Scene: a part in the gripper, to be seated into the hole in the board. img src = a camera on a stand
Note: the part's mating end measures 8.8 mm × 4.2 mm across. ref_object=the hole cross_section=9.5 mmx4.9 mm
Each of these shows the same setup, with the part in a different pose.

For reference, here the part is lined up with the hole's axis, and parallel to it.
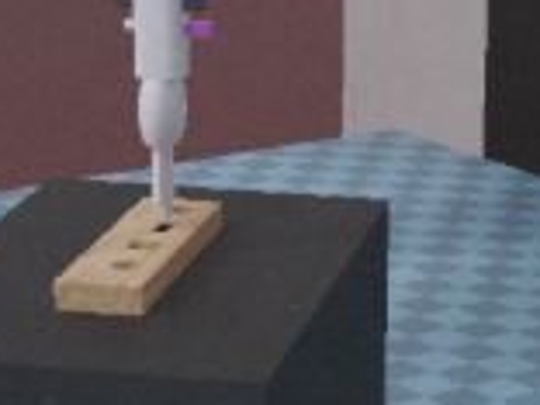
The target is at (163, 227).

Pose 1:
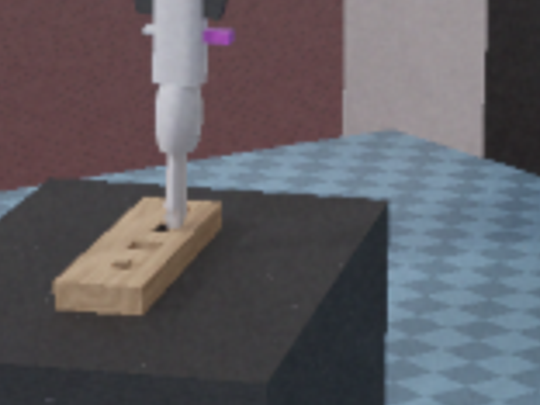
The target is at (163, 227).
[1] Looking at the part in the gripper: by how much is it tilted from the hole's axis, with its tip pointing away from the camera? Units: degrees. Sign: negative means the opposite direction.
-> -1
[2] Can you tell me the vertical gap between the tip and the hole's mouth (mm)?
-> 0.9 mm

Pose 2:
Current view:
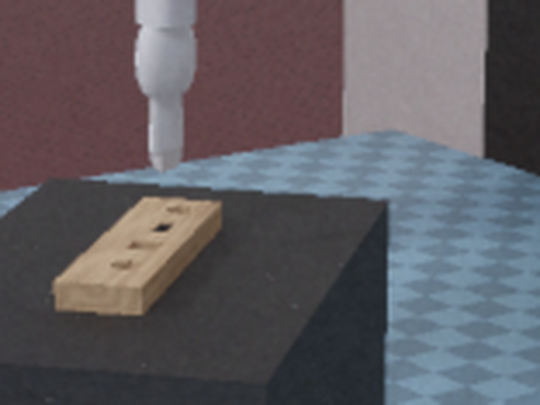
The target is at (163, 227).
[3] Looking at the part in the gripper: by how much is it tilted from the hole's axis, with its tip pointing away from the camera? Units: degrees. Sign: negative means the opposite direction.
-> 0
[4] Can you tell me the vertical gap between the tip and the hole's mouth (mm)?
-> 18.3 mm

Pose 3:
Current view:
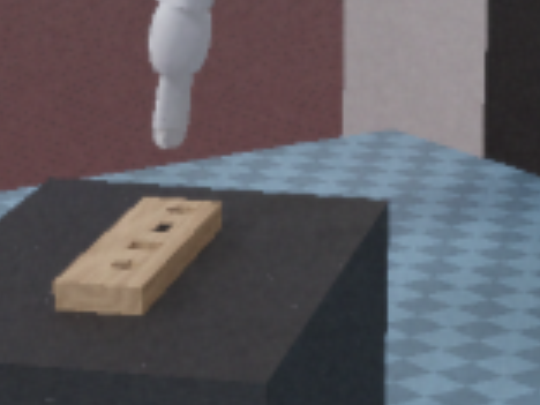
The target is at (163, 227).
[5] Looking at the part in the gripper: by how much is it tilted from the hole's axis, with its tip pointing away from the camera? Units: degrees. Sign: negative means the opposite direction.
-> 2
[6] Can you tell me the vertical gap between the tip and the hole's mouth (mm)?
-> 24.1 mm

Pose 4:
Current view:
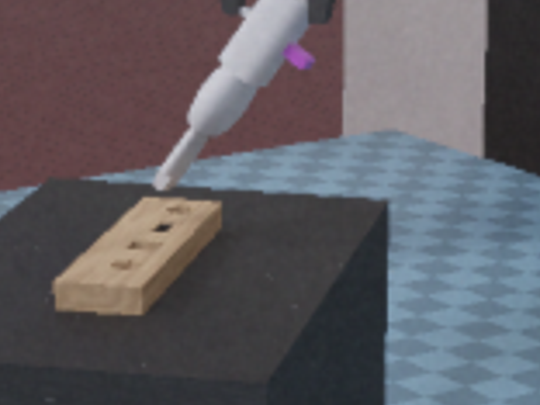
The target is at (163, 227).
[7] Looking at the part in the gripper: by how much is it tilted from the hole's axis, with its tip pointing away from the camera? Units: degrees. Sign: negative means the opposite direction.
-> 10
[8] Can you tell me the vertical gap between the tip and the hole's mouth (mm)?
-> 12.7 mm

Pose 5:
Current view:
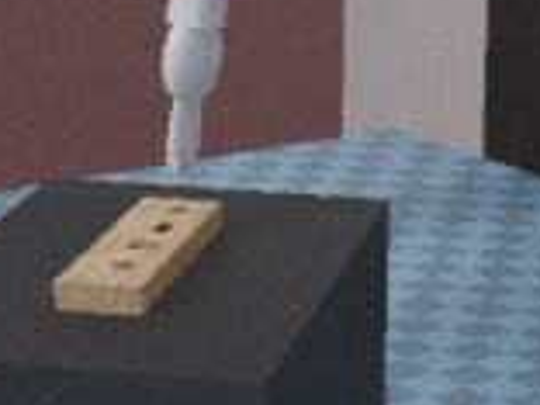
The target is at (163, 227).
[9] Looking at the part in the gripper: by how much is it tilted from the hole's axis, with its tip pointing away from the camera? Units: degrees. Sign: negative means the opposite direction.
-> -2
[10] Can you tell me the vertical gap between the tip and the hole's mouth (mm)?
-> 17.8 mm

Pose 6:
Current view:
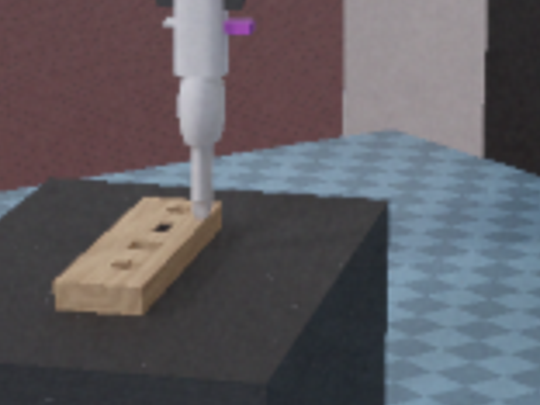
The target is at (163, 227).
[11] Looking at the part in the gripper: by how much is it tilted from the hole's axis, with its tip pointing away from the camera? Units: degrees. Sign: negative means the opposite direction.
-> 0
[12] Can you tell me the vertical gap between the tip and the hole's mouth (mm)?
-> 3.0 mm

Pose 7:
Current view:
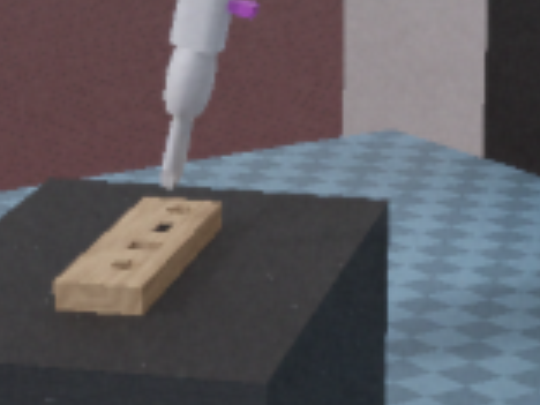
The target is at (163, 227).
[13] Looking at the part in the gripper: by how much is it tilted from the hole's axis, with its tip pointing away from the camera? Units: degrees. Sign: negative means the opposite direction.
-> 4
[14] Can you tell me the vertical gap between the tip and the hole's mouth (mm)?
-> 12.7 mm
